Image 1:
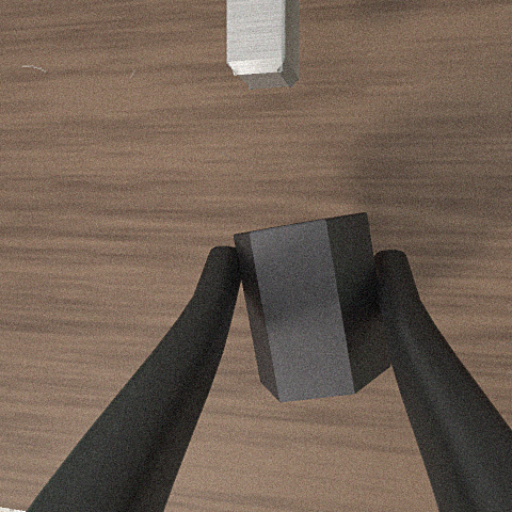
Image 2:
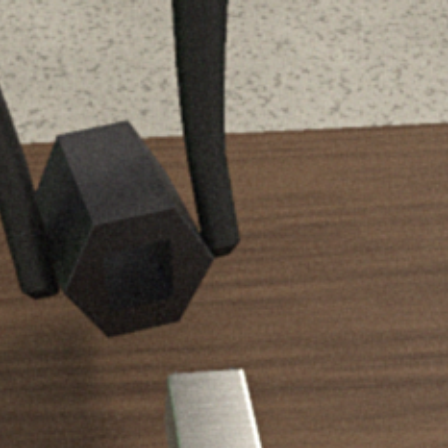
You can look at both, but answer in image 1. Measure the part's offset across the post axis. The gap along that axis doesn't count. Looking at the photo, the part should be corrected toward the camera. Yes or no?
No

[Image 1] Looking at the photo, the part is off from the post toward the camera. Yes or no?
Yes

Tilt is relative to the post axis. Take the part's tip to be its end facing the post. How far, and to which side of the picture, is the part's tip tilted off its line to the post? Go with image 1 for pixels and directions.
10.0° to the left

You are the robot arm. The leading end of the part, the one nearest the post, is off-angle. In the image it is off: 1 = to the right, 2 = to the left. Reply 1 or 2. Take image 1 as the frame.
2

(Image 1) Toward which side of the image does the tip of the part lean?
Left

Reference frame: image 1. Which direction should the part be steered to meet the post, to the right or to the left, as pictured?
It should be steered to the left.

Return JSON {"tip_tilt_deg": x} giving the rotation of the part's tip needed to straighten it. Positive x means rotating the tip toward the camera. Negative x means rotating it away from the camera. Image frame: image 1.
{"tip_tilt_deg": -2.8}
